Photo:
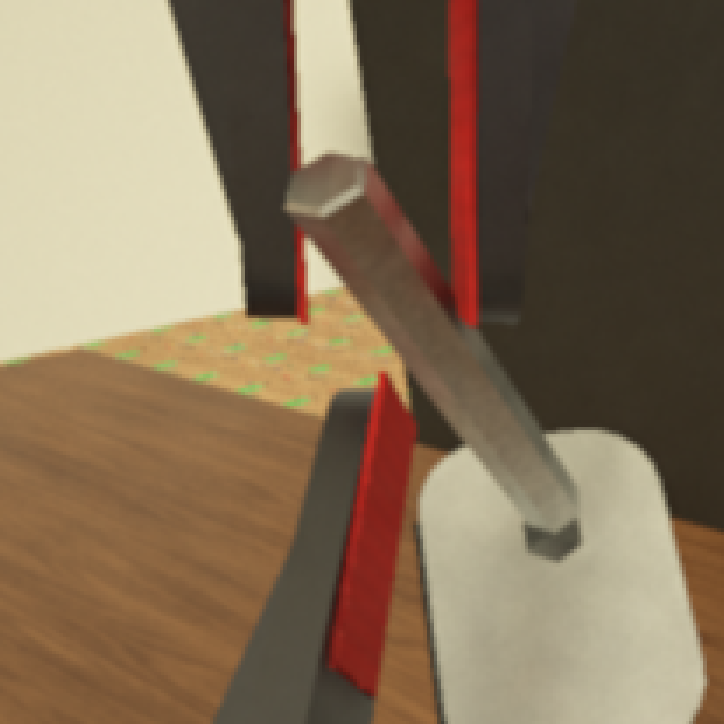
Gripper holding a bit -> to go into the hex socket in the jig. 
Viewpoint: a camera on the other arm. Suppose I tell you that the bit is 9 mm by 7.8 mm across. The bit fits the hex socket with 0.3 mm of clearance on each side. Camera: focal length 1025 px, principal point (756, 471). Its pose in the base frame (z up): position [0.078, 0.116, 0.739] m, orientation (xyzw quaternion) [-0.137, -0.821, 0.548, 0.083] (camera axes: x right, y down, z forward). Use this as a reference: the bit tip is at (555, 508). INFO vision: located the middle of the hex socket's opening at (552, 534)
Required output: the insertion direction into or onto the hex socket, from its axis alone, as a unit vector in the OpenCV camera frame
[-0.19, 0.48, 0.86]
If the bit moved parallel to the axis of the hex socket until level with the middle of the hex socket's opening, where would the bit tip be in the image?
(554, 524)
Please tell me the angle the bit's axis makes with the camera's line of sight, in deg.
35°
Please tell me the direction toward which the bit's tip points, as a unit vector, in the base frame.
[-0.33, -0.51, -0.79]
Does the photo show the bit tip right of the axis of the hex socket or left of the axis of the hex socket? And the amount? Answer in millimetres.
Right, 0.1 mm
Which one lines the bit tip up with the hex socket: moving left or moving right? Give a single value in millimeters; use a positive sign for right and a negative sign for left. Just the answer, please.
-0.1
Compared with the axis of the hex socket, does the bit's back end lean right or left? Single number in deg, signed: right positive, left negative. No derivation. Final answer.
-20
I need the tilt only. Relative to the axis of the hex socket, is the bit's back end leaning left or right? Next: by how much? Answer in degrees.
Left, 20°
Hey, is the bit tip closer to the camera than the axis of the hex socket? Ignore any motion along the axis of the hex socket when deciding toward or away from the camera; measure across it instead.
No
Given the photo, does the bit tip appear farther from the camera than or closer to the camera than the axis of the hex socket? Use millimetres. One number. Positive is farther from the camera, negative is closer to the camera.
1.6
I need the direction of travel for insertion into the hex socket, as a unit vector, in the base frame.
[0.00, -0.64, -0.77]
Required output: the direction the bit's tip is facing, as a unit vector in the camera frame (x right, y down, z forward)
[0.16, 0.50, 0.85]
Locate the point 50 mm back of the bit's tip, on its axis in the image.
(401, 290)
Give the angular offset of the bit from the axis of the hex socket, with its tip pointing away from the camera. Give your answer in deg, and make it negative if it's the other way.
-2
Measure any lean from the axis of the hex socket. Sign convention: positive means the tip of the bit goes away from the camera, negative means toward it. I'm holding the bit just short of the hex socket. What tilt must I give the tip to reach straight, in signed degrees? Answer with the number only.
2
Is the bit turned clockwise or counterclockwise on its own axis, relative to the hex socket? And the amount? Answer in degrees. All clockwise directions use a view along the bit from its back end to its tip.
Clockwise, 8°
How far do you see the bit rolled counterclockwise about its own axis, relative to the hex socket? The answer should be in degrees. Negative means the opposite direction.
-8
